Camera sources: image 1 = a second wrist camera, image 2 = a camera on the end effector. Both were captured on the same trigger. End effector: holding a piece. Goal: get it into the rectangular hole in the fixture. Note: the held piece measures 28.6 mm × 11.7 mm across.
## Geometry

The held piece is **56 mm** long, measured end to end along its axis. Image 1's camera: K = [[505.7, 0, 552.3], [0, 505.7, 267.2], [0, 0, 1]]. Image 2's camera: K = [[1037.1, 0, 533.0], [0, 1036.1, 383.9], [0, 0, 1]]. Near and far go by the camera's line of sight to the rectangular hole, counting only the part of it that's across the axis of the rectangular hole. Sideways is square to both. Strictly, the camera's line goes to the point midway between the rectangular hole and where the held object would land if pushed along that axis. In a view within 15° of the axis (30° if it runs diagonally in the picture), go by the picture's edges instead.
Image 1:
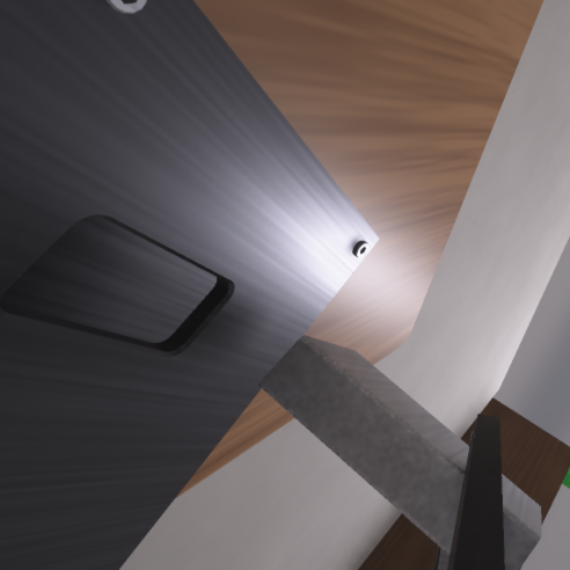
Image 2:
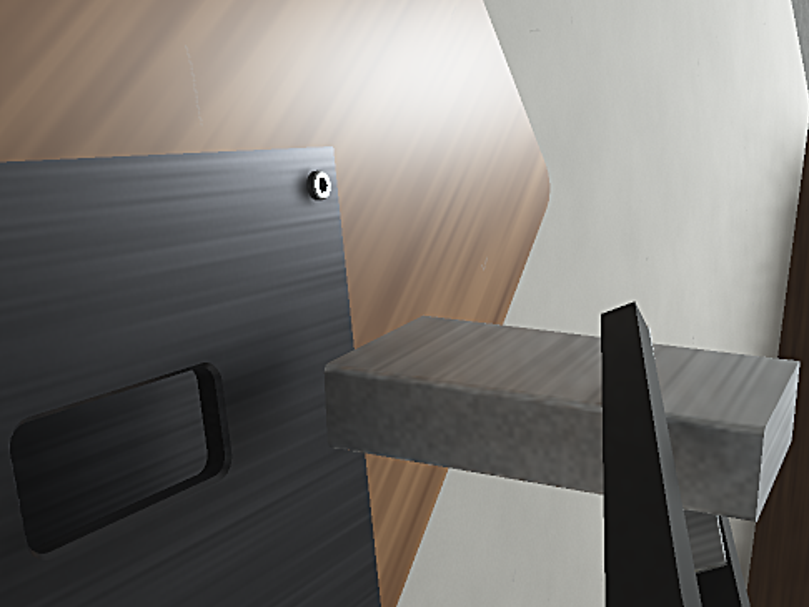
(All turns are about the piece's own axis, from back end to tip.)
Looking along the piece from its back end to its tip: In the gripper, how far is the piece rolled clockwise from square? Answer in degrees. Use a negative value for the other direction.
28

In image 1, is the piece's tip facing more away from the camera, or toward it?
away

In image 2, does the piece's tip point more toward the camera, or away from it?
away
